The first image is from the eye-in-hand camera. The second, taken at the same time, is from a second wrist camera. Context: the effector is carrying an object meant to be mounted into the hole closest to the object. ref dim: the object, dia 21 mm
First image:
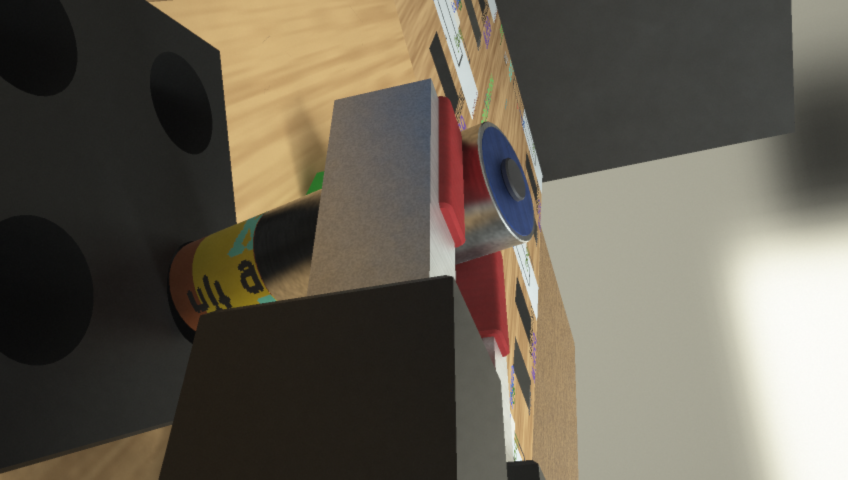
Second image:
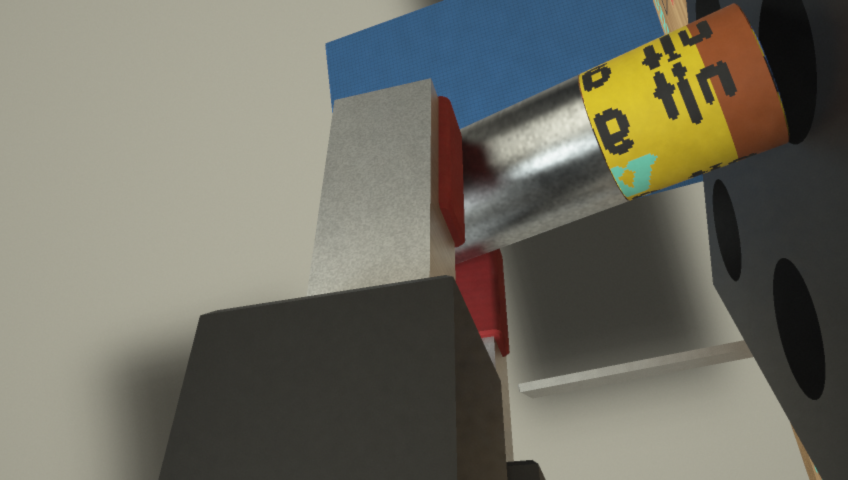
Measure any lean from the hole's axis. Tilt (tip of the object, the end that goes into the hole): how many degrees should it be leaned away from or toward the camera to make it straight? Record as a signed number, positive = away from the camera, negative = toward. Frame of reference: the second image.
9°
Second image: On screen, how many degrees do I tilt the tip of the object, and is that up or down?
12°, down
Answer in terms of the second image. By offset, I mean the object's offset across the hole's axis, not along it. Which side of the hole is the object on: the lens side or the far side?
the far side
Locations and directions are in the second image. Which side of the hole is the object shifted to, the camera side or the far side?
The far side, 1 mm.
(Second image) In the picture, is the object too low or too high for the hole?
It's too low in the picture.
